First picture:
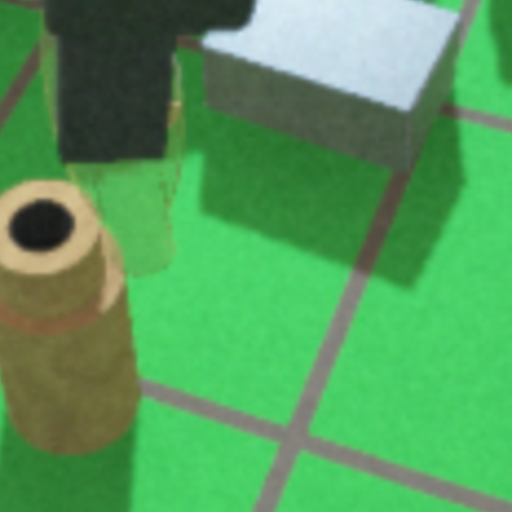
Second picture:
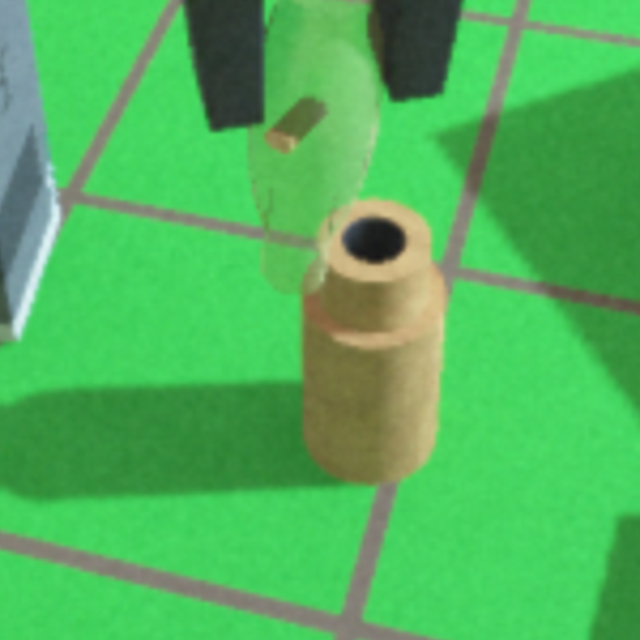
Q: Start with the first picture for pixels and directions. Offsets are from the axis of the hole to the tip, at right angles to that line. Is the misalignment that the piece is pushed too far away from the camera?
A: No
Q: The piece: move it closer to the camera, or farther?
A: Farther
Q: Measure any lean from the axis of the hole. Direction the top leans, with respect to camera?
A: Away from the camera.
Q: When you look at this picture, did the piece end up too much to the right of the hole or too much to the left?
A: right
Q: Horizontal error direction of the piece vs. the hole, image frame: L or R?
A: R
